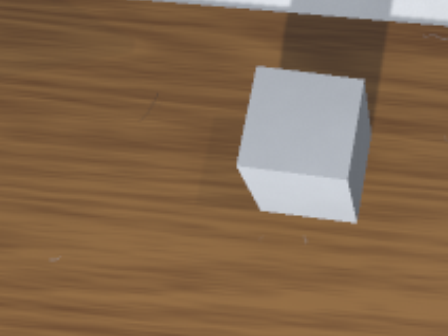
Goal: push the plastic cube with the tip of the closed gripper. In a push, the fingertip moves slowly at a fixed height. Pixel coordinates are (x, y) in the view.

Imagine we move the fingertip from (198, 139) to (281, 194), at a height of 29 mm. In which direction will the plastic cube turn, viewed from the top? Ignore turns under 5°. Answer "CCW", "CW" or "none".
CCW
